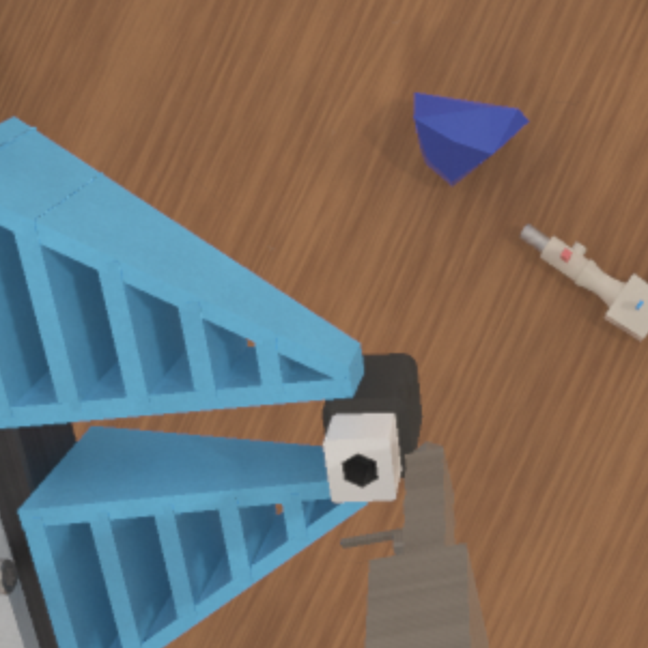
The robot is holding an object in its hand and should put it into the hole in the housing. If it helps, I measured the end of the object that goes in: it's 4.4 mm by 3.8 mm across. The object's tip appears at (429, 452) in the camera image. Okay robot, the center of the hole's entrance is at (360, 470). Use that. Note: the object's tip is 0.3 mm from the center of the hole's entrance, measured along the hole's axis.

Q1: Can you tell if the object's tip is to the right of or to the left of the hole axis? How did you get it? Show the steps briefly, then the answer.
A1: Tip at (429, 452), hole at (360, 470)
Gap along the axis ≈ 0.3 mm
Pushed straight in, it lands at (430, 451)
Its miss has a component of 64.3 px right
Scale that way ≈ 8.09 px/mm
Offset = 64.3 / 8.09 = 7.9 mm
Final answer: right
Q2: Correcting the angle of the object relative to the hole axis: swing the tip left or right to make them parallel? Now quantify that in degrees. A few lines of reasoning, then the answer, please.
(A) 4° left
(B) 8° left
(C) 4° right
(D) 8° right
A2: Tip at (429, 452)
30 mm back along its center line: (430, 587)
If it were straight, that would be at (407, 587)
The difference has a component of 22.0 px right
At about 9.76 px/mm, that's 22.0 / 9.76 = 2.3 mm
Its rear end leans asin(2.3 / 30) = 4° that way, so its tip points left
Final answer: C
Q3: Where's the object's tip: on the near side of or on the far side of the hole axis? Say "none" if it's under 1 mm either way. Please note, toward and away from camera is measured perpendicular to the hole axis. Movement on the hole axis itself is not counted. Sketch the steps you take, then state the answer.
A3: Tip at (429, 452), hole at (360, 470)
Gap along the axis ≈ 0.3 mm
Pushed straight in, it lands at (430, 451)
Its miss has a component of 33.3 px to the near side
Scale that way ≈ 7.04 px/mm
Offset = 33.3 / 7.04 = 4.7 mm
Final answer: near side
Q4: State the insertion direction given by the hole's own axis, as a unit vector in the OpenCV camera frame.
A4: [-0.02, -0.49, 0.87]
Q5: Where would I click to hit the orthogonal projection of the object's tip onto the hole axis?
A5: (359, 471)
